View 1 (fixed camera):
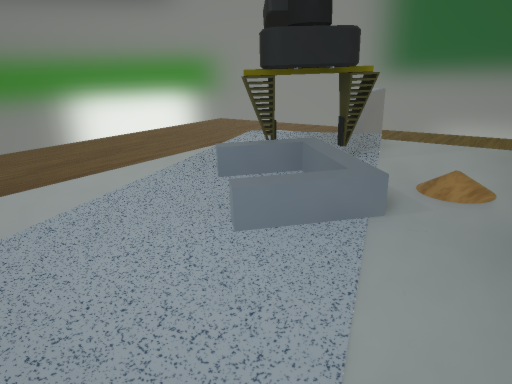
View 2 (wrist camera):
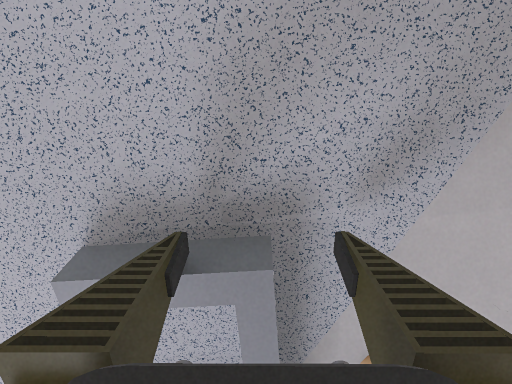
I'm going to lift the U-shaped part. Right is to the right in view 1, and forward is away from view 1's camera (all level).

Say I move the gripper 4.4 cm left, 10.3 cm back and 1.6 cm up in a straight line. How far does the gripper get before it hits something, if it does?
About 0.3 cm
